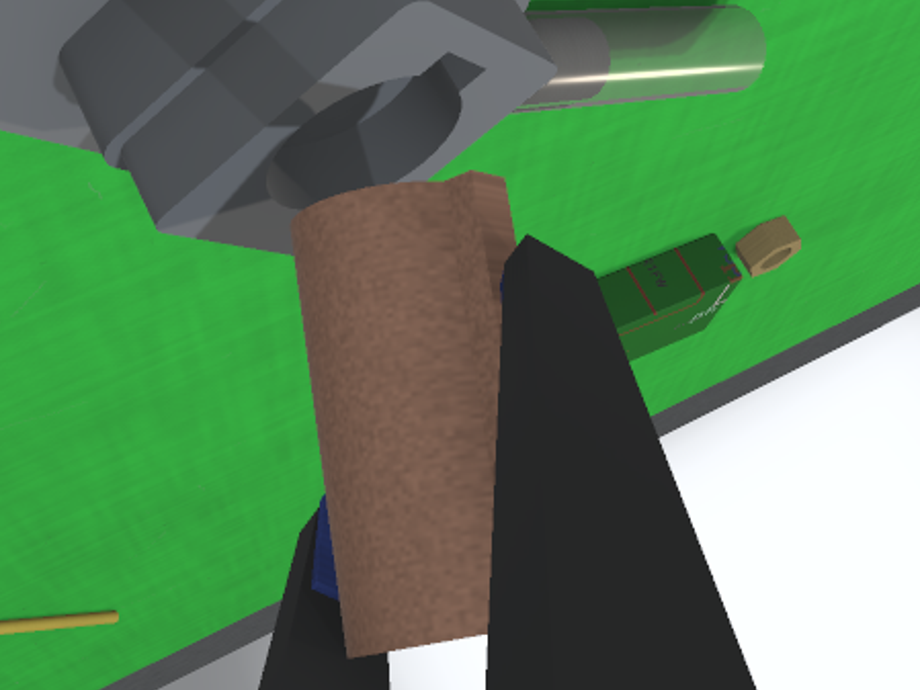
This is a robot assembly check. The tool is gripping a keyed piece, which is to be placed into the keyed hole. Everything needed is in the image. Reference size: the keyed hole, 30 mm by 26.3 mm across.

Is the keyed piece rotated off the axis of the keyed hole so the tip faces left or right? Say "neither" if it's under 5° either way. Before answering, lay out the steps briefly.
Tip at x=388, y=214
30 mm back along its center line: x=427, y=468
If it were straight, that would be at x=508, y=433
The difference has a component of 89.3 px left
At about 9.1 px/mm, that's 89.3 / 9.1 = 9.8 mm
Its rear end leans asin(9.8 / 30) = 19° that way, so its tip points right
Final answer: Right
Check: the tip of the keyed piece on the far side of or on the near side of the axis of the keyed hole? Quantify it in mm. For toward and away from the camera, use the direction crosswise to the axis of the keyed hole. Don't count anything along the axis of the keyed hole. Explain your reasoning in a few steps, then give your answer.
Tip at x=388, y=214, keyed hole at x=366, y=145
Gap along the axis ≈ 11.2 mm
Pushed straight in, it lands at x=347, y=139
Its miss has a component of 13.8 px to the near side
Scale that way ≈ 3.83 px/mm
Offset = 13.8 / 3.83 = 3.6 mm
Final answer: 3.6 mm to the near side
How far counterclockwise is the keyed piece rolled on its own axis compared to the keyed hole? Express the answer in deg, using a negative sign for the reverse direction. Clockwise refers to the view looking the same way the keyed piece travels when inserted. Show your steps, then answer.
Across its tip, its midline runs from x=309, y=246 to x=475, y=178
Matched to the keyed hole, that would run from x=297, y=244 to x=485, y=181
So it's rolled about 9° counterclockwise
Final answer: 9
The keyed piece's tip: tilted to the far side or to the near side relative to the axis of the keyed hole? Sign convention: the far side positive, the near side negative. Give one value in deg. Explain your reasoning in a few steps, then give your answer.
If it were straight, the keyed piece would be seen about 66° from end-on
It's seen about 73° from end-on
Its rear end leans 73 - 66 = 7° to the far side, so its tip points to the near side
Final answer: -7
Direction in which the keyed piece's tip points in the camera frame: [-0.17, -0.95, 0.26]
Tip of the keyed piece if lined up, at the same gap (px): x=406, y=218
